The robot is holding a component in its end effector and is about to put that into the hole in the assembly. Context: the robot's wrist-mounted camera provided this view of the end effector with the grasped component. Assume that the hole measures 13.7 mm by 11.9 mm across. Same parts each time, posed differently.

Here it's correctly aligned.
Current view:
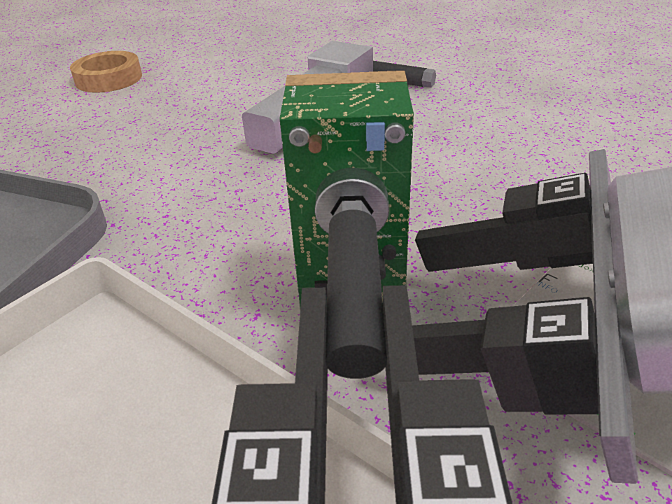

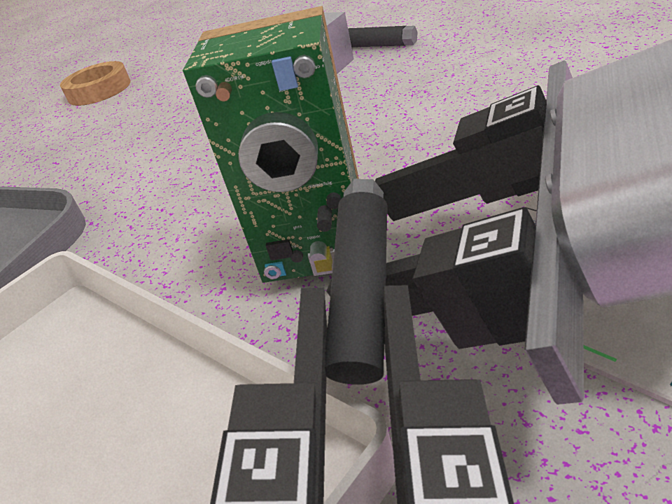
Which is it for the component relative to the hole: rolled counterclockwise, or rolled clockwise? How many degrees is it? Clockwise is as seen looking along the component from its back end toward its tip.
Clockwise, 9 deg
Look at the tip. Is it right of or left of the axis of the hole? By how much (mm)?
Right, 26.0 mm
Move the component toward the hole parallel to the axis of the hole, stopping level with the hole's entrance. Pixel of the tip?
(363, 185)
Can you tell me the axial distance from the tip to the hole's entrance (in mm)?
3.2 mm

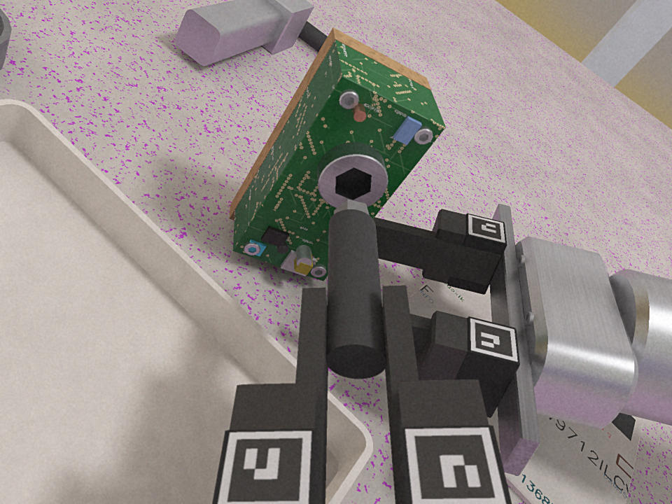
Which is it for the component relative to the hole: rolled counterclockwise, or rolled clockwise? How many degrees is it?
Counterclockwise, 15 deg
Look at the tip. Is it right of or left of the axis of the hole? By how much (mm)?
Left, 2.0 mm
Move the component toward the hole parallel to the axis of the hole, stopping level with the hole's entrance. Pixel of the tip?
(347, 183)
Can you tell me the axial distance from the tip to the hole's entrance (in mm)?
15.4 mm

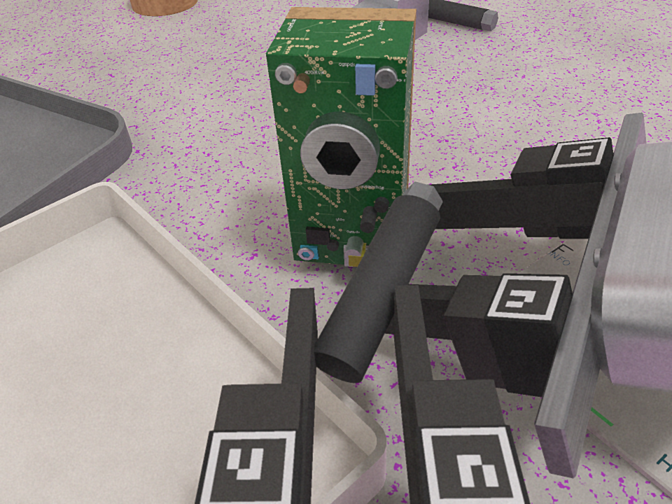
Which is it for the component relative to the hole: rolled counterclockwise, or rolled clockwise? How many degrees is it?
0 deg
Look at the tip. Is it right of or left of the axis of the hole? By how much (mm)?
Right, 27.0 mm
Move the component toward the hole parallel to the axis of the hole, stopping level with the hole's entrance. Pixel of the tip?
(425, 183)
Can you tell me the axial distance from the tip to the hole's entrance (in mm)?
5.8 mm

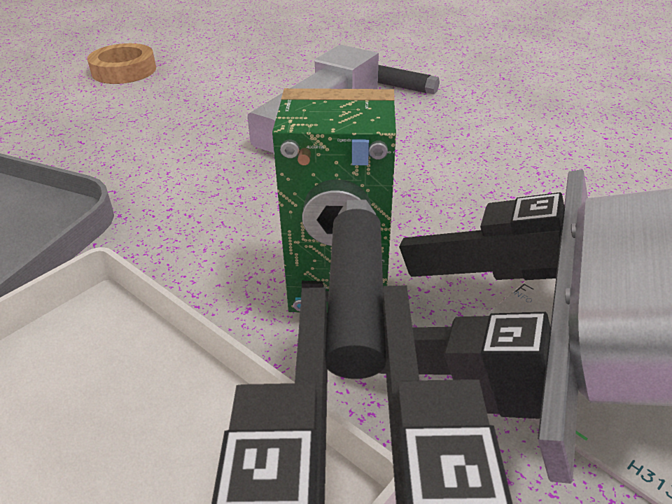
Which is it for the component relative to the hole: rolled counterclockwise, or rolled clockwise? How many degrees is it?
Counterclockwise, 2 deg
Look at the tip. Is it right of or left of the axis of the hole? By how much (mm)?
Right, 6.5 mm
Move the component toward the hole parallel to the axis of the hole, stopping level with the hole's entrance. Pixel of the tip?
(357, 193)
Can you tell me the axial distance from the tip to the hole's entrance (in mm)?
11.0 mm

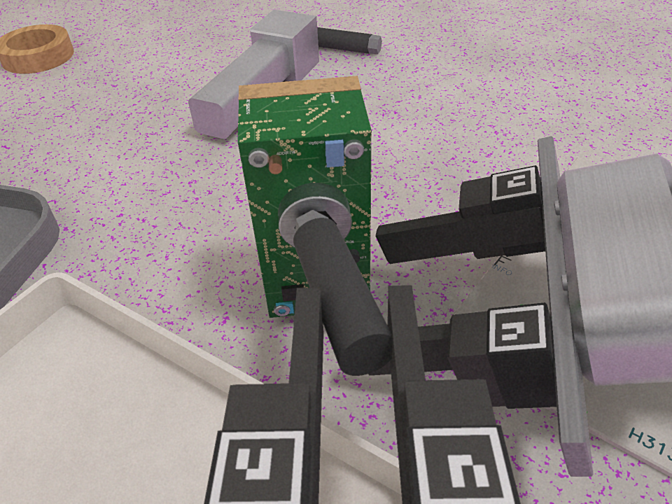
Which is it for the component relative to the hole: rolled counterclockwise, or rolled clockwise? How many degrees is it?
Counterclockwise, 20 deg
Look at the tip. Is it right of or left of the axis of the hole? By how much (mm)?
Left, 1.4 mm
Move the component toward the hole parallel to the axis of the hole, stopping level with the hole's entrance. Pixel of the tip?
(310, 221)
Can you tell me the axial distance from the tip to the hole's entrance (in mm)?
1.8 mm

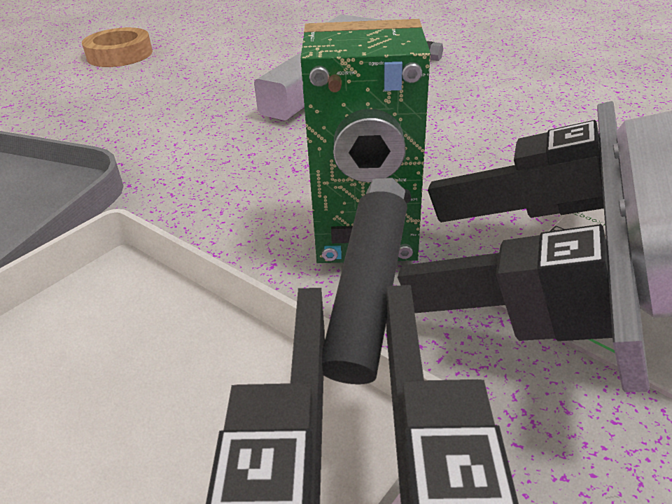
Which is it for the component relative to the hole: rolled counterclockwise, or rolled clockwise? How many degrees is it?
Counterclockwise, 11 deg
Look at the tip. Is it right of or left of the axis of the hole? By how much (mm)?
Right, 3.9 mm
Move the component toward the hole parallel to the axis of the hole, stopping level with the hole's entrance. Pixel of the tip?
(382, 156)
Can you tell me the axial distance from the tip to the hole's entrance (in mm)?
20.5 mm

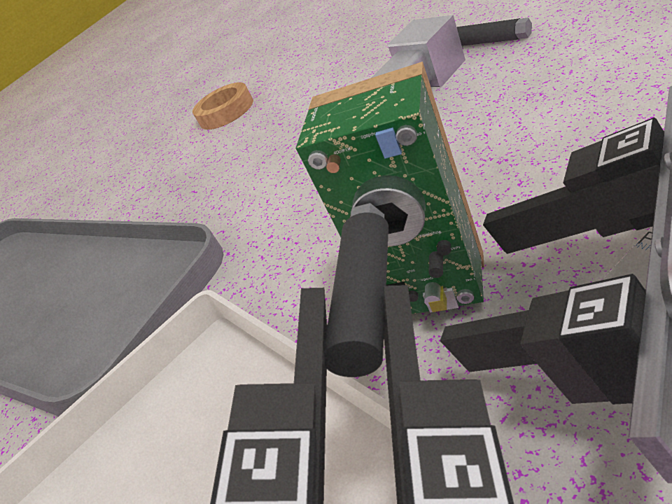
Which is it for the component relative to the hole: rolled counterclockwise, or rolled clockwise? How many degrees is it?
Clockwise, 2 deg
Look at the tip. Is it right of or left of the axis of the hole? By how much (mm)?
Left, 6.6 mm
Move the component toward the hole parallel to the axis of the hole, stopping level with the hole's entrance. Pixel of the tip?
(366, 215)
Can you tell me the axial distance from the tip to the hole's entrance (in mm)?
1.5 mm
